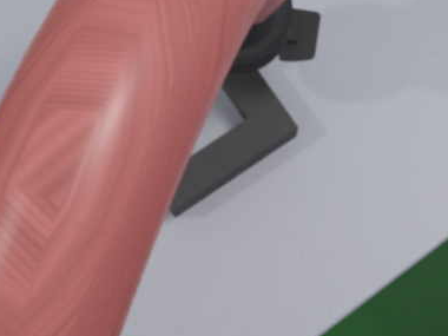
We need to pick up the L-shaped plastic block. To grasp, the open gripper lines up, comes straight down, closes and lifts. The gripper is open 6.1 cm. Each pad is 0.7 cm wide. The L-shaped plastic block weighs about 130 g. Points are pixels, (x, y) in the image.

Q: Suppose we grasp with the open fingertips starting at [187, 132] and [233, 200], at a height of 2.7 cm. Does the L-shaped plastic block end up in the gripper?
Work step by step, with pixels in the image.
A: Way in: clear.
The fingers overlap it by 0.8 cm from their tips.
Width at the pads: 2.6 cm
Once gripped, the pads press on it head-on.
Weight: about 130 g
Center of mass: [232, 137], 2.8 cm horizontally from the middle of where it's gripped
The pads can hold that.
Answer: Yes.
